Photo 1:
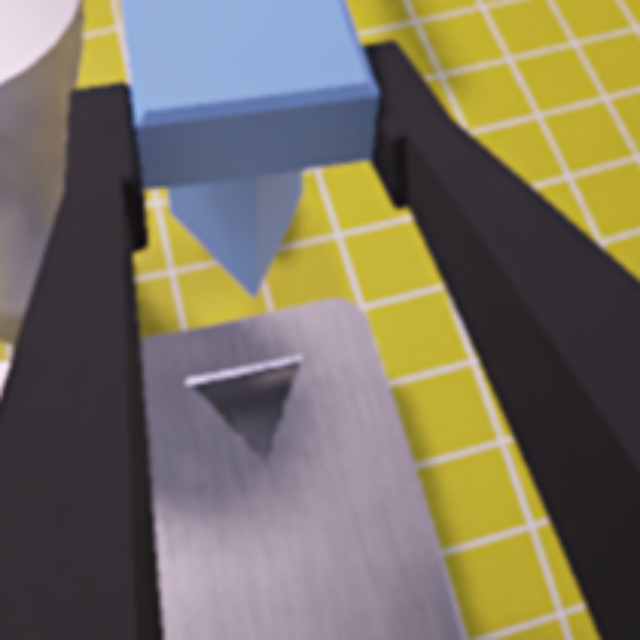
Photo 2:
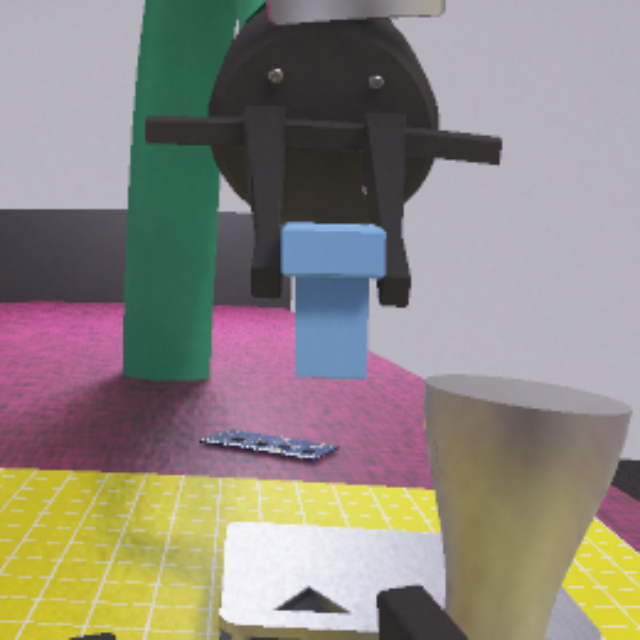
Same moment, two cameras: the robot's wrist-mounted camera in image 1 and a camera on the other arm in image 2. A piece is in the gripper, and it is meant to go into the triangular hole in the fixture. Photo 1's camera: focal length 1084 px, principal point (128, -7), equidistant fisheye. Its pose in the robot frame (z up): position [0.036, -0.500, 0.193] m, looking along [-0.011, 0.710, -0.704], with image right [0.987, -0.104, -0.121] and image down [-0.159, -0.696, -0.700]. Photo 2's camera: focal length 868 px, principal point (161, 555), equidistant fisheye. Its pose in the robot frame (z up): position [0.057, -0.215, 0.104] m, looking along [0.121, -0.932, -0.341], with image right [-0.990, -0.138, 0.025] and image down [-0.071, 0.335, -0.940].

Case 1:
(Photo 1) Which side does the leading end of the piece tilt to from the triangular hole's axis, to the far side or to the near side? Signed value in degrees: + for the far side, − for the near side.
-4

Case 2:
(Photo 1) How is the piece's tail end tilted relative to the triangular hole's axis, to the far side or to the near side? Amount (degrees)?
4° to the far side

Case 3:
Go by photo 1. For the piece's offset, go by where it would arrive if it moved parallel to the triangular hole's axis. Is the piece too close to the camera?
Yes.

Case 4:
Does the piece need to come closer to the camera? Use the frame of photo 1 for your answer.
No.
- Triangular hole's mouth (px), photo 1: (251, 399)
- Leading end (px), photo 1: (242, 236)
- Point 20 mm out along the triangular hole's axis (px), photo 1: (247, 350)
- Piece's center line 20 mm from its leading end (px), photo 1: (241, 131)
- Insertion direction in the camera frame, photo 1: [0.12, 0.70, 0.70]
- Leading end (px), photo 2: (330, 374)
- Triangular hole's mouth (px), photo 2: (312, 602)
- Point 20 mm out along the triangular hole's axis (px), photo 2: (318, 530)
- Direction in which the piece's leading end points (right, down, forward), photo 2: [0.03, 0.92, 0.40]
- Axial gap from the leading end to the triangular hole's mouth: 0.0592 m
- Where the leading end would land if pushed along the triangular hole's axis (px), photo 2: (311, 598)
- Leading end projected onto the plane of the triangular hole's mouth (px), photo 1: (253, 414)

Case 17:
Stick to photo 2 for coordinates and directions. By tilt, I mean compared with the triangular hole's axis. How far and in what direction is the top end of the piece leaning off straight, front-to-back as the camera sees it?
4° toward the camera

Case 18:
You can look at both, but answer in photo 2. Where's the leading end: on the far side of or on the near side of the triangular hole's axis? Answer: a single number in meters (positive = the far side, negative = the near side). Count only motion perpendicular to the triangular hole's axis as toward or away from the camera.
0.0029

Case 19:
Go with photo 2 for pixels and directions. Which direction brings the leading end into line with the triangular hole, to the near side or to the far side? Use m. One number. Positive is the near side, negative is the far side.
0.0029
